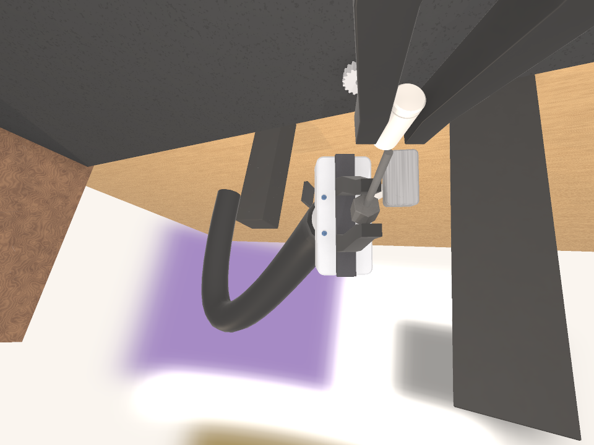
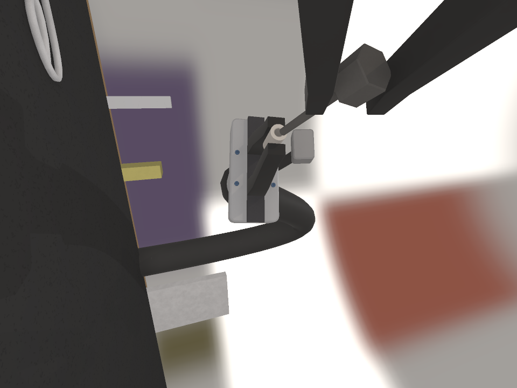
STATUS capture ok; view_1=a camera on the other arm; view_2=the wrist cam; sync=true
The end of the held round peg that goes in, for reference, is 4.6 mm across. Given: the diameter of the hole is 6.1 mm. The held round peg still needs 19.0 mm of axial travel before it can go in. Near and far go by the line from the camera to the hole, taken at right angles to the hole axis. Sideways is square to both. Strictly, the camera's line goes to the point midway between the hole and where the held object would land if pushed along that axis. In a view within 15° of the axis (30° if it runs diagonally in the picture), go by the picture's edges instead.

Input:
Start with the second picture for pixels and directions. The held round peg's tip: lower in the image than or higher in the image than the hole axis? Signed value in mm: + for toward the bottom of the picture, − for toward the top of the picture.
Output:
8.3

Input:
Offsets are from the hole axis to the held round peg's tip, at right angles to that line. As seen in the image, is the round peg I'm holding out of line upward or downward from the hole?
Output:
downward

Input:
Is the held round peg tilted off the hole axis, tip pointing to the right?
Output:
No

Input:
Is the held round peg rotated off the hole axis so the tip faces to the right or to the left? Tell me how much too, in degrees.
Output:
15 degrees left

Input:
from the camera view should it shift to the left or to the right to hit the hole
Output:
to the right
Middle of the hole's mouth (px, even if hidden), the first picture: (384, 137)
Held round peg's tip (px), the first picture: (388, 151)
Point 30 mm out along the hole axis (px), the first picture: (367, 166)
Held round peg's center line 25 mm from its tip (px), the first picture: (376, 181)
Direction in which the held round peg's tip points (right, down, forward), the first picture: [0.00, -0.47, -0.88]
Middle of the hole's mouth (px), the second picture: (278, 132)
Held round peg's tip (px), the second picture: (282, 131)
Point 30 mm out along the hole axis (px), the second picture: (292, 110)
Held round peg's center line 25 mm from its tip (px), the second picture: (308, 113)
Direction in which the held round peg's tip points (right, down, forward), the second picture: [-0.44, 0.14, 0.89]
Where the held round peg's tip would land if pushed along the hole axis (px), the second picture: (275, 143)
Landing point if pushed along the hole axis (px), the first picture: (403, 131)

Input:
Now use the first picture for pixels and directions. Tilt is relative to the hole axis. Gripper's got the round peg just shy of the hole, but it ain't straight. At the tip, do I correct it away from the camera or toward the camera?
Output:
Toward

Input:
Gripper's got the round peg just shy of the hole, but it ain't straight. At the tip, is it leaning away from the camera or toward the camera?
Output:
Away
